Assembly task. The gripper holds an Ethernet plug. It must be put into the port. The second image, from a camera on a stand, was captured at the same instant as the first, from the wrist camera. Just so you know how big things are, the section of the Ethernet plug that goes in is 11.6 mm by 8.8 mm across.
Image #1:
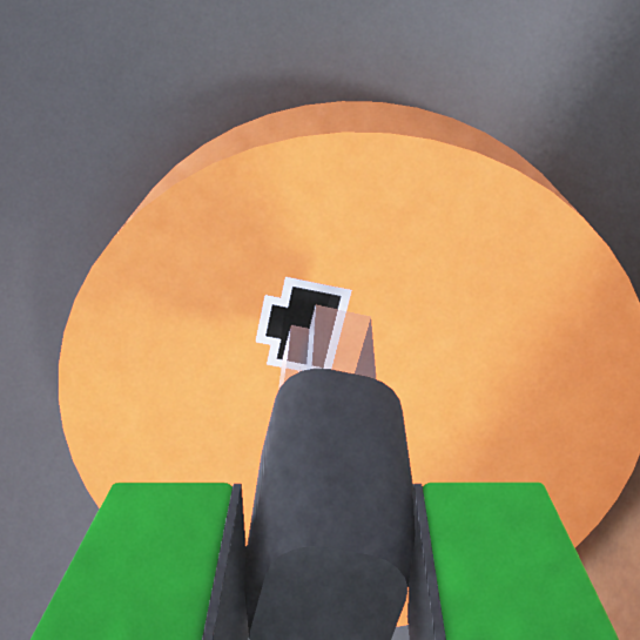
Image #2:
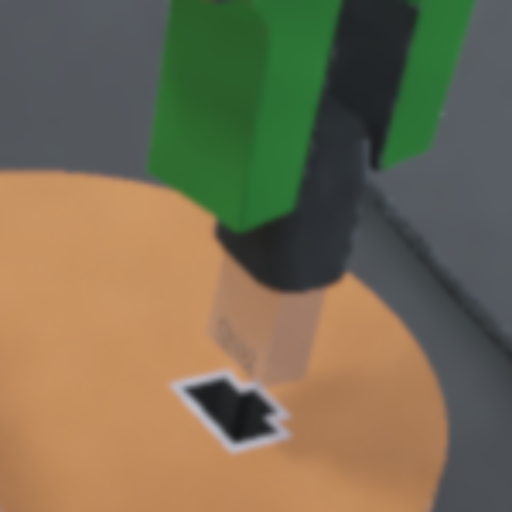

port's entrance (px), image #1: (308, 327)
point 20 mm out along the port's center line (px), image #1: (300, 420)
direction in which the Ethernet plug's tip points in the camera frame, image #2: [-0.10, 0.86, 0.50]
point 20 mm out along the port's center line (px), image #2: (259, 280)
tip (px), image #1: (332, 351)
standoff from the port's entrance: 12.5 mm
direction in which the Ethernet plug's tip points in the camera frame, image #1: [0.00, -0.36, 0.93]
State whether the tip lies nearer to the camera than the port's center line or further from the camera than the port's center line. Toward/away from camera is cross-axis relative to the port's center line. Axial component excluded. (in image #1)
nearer
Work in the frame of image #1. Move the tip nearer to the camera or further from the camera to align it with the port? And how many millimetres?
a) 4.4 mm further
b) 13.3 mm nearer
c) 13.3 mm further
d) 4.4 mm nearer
a
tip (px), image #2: (254, 357)
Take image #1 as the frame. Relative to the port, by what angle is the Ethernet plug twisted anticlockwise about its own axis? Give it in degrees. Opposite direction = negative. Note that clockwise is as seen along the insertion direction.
-1.0
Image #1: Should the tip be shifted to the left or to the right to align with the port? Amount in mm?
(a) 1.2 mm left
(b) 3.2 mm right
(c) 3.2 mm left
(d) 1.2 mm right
c
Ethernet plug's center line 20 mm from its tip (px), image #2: (286, 220)
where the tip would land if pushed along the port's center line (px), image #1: (332, 301)
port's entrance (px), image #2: (229, 410)
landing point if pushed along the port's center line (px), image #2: (235, 438)
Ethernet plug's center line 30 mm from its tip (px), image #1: (328, 562)
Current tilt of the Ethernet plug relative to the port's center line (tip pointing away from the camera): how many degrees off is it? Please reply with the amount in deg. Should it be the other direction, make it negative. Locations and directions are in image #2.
-0.1
